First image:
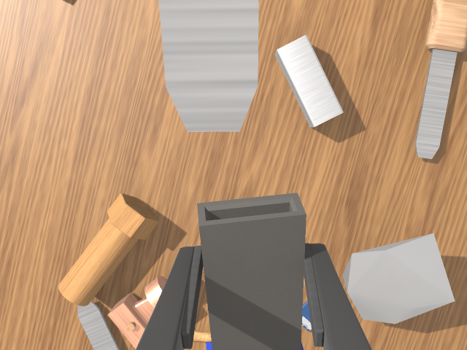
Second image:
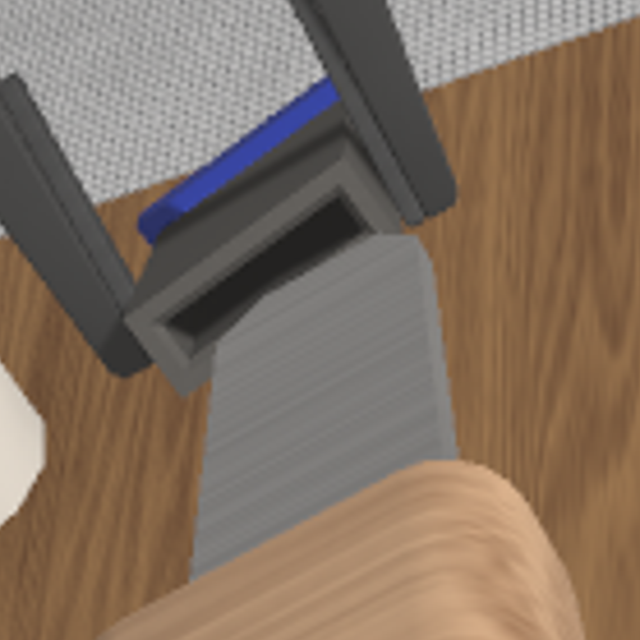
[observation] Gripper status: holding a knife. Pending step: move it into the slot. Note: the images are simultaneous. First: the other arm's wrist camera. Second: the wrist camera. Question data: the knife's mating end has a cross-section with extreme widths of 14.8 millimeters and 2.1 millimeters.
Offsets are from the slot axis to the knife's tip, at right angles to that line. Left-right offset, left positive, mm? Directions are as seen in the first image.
5.7 mm
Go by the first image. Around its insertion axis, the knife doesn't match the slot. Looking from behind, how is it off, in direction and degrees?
Clockwise by 7°
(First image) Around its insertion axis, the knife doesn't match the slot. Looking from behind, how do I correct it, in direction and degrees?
Counter-clockwise by 7°
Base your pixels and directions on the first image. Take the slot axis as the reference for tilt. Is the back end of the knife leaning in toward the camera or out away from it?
away
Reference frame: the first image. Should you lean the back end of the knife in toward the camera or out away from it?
toward
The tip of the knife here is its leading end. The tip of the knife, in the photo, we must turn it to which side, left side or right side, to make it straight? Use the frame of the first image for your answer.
right
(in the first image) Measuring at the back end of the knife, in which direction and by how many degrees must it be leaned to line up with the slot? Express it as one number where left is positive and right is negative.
+2°
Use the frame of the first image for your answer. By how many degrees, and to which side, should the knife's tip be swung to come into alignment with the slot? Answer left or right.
2 degrees, right
